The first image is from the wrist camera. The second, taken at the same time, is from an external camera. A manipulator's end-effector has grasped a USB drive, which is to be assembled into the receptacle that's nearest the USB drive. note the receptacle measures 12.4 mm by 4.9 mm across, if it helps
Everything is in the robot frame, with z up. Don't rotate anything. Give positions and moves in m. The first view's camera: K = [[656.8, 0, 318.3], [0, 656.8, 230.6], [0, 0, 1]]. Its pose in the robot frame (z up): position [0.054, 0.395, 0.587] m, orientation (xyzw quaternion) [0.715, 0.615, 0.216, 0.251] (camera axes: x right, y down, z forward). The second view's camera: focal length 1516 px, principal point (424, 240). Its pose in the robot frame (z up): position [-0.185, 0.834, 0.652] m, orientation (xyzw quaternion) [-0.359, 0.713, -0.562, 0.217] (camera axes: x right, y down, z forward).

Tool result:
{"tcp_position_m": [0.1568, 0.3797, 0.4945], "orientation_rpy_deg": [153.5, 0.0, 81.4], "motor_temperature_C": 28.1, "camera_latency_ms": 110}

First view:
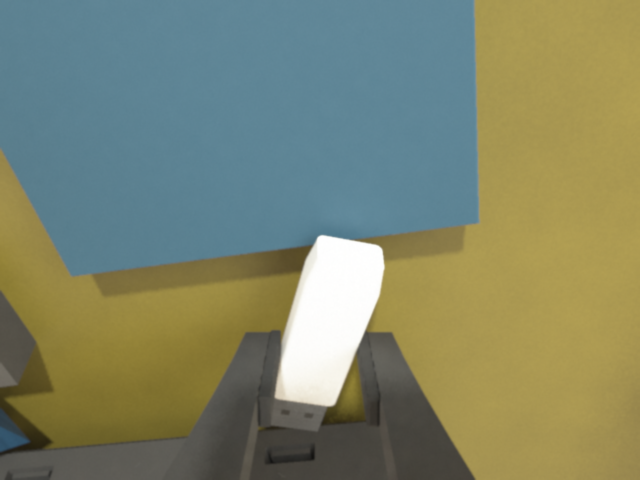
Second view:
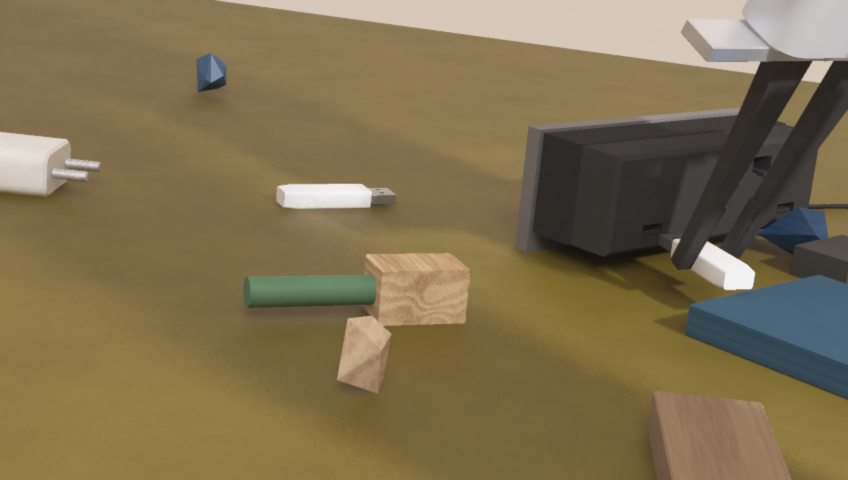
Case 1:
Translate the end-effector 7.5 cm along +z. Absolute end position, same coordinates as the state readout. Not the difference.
[0.1568, 0.3797, 0.5695]
